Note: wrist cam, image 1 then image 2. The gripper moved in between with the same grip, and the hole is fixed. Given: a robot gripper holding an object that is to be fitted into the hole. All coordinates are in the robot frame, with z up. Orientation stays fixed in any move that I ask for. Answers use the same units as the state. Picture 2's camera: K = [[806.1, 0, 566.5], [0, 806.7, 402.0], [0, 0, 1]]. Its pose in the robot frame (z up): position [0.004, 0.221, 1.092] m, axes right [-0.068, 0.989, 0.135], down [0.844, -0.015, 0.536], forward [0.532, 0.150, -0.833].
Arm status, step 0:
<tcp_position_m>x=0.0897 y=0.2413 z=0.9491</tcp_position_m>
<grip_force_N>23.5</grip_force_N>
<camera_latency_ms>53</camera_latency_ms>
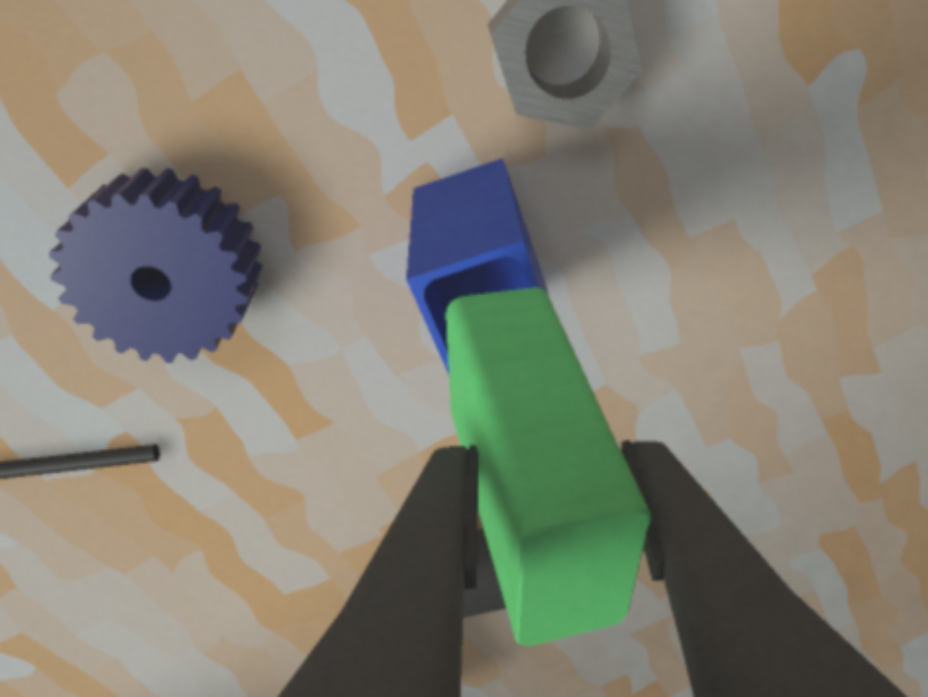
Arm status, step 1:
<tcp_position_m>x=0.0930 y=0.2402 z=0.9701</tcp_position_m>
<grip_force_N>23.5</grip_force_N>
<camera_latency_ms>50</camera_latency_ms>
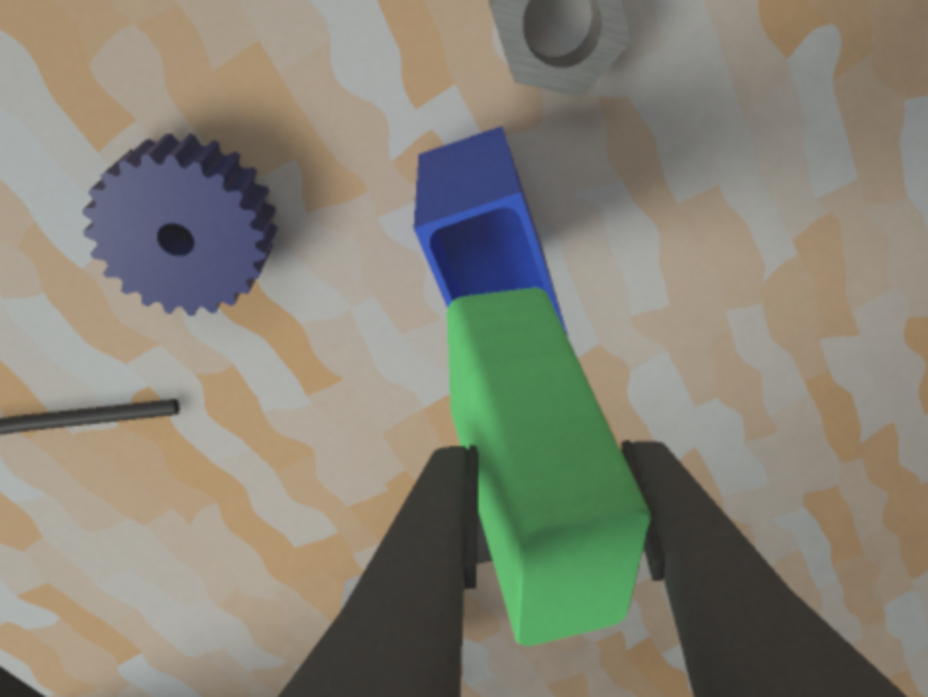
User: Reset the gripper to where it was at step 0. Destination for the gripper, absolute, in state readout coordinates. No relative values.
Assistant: x=0.0897 y=0.2413 z=0.9491
